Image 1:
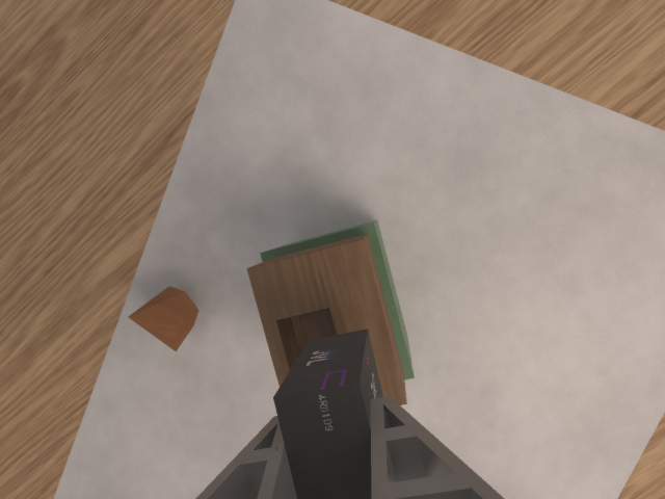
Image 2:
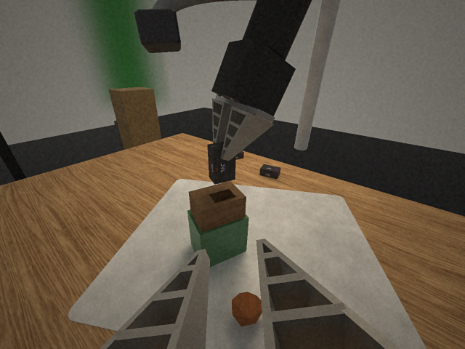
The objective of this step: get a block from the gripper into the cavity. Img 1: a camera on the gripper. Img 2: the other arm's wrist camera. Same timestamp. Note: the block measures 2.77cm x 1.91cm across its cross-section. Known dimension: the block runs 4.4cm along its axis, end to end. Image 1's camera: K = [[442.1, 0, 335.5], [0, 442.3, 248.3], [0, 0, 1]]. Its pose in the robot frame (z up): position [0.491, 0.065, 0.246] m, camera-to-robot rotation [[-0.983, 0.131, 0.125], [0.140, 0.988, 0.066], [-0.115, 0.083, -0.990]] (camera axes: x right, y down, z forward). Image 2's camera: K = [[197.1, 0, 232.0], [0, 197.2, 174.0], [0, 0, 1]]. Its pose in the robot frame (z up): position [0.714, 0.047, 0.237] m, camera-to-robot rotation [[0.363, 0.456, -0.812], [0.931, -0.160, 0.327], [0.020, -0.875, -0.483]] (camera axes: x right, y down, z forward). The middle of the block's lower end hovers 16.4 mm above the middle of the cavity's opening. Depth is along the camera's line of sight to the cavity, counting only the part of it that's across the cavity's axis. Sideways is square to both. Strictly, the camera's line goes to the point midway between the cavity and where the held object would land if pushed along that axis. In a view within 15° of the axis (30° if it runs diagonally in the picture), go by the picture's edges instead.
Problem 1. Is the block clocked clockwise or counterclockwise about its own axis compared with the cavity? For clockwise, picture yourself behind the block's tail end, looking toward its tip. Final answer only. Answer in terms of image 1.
clockwise

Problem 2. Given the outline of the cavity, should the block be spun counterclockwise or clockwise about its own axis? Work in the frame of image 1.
counterclockwise

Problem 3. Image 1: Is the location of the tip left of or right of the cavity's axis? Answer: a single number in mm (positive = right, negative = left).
13.8

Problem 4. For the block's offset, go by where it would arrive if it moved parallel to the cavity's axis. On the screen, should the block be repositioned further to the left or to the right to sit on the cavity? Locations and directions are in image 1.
It should be repositioned further to the left.

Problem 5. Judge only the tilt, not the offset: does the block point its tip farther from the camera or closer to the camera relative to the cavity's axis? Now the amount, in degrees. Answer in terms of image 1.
1 deg farther

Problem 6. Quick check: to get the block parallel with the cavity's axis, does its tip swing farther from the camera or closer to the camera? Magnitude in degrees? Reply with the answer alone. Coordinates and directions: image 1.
1 deg closer
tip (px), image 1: (347, 377)
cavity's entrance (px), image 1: (312, 352)
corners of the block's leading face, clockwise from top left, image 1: (308, 340), (367, 328), (387, 414), (328, 424)
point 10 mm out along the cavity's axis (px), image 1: (307, 361)
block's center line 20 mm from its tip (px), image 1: (341, 404)
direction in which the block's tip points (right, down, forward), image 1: [0.11, -0.07, 0.99]
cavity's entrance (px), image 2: (222, 195)
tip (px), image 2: (222, 178)
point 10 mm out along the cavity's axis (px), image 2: (222, 188)
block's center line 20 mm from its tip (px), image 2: (221, 164)
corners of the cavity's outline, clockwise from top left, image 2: (208, 194), (229, 188), (236, 196), (215, 203)
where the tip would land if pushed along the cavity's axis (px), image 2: (222, 189)
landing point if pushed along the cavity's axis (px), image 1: (352, 359)
